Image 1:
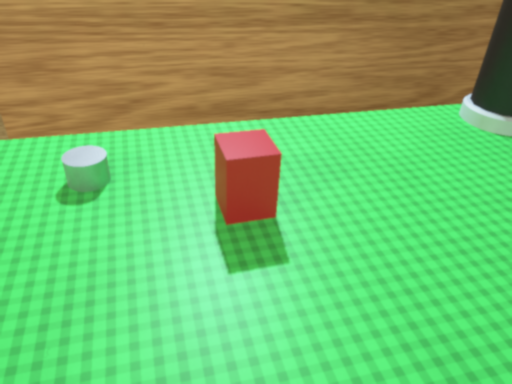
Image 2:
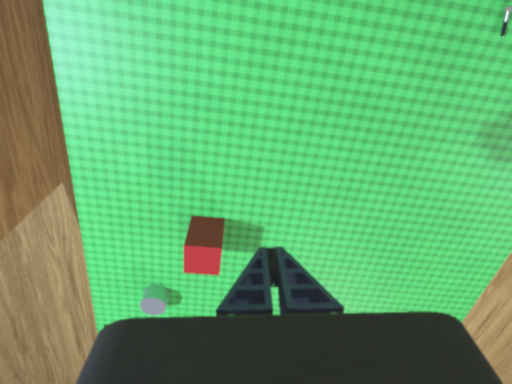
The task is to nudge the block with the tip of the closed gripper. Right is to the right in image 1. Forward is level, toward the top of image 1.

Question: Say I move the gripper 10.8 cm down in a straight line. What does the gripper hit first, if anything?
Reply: Nothing
